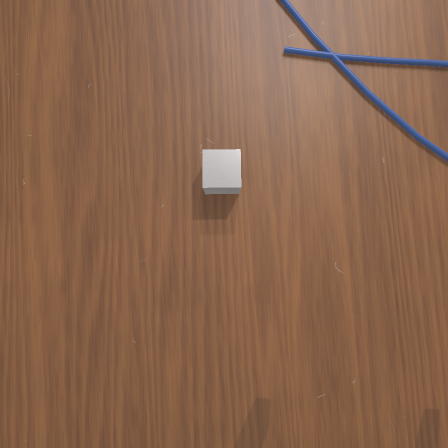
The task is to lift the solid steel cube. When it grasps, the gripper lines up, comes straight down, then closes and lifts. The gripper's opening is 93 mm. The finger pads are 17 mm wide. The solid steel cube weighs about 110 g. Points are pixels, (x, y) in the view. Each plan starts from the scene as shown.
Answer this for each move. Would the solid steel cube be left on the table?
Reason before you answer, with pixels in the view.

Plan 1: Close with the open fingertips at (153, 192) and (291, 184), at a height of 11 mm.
Way in: clear.
The fingers overlap it by 13 mm from their tips.
Width at the pads: 24 mm
Once gripped, the pads press on it head-on.
Weight: about 110 g
Center of mass: (221, 173), 9 mm horizontally from the middle of where it's gripped
The pads can hold that.
Answer: No

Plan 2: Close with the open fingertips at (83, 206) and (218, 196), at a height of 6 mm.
Way in: a finger hits the solid steel cube at (218, 187).
Answer: Yes

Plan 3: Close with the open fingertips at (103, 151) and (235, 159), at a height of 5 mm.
Way in: a finger hits the solid steel cube at (236, 163).
Answer: Yes
